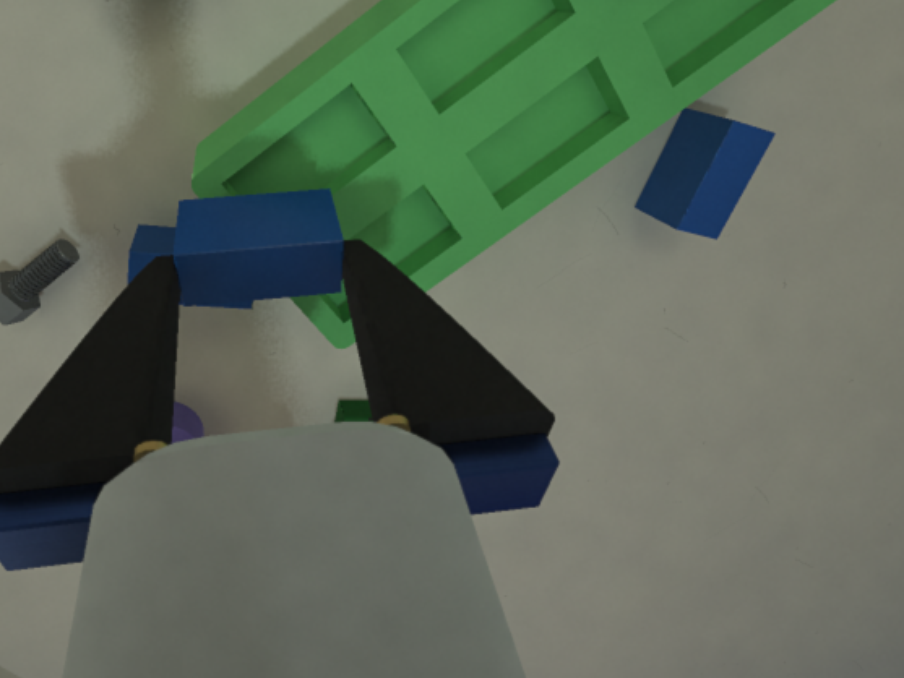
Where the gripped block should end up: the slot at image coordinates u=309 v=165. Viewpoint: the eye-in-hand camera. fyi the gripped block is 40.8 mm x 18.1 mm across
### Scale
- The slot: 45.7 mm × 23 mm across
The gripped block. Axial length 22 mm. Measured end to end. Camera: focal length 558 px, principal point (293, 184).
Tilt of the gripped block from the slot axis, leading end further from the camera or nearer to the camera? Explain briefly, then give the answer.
If it were straight, the gripped block would be seen about 23° from end-on
It's seen about 39° from end-on
Its back end leans 39 - 23 = 16° further from the camera, so its leading end points nearer to the camera
Final answer: nearer
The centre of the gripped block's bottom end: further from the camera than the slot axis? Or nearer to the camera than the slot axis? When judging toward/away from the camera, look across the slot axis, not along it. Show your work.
Leading end at (257, 219), slot at (309, 165)
Gap along the axis ≈ 4.9 mm
Pushed straight in, it lands at (256, 213)
Its miss has a component of 29.2 px further from the camera
Scale that way ≈ 3.27 px/mm
Offset = 29.2 / 3.27 = 8.9 mm
Final answer: further
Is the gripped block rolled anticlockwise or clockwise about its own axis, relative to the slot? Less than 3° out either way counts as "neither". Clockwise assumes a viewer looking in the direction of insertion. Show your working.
Across its leading end, its midline runs from (183, 225) to (329, 213)
Matched to the slot, that would run from (201, 254) to (317, 181)
So it's rolled about 34° clockwise
Final answer: clockwise
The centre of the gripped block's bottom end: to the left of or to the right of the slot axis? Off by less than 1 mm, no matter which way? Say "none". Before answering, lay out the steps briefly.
Leading end at (257, 219), slot at (309, 165)
Gap along the axis ≈ 4.9 mm
Pushed straight in, it lands at (256, 213)
Its miss has a component of 66.0 px to the left
Scale that way ≈ 3.5 px/mm
Offset = 66.0 / 3.5 = 18.9 mm
Final answer: left
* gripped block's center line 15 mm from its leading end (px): (259, 255)
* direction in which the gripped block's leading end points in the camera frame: [-0.10, -0.57, 0.81]
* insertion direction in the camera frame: [-0.13, -0.33, 0.94]
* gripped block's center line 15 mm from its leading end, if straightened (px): (261, 242)
